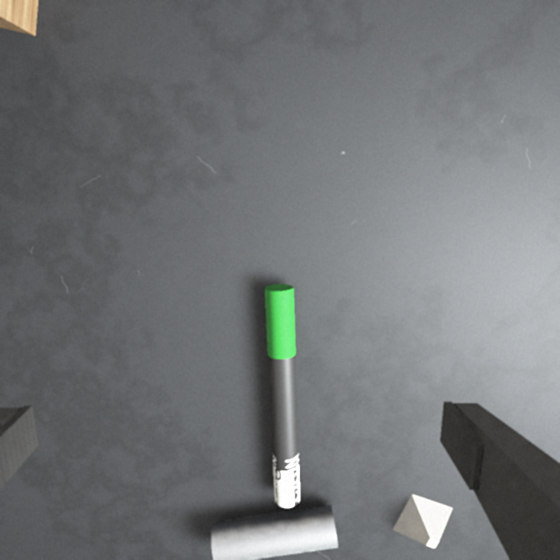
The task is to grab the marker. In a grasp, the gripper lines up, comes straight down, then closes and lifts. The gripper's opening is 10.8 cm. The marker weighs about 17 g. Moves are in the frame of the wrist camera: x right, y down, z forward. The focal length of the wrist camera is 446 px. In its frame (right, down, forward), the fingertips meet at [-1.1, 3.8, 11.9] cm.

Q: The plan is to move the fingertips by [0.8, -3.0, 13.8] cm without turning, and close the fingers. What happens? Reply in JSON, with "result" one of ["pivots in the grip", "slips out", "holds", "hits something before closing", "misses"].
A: {"result": "holds"}
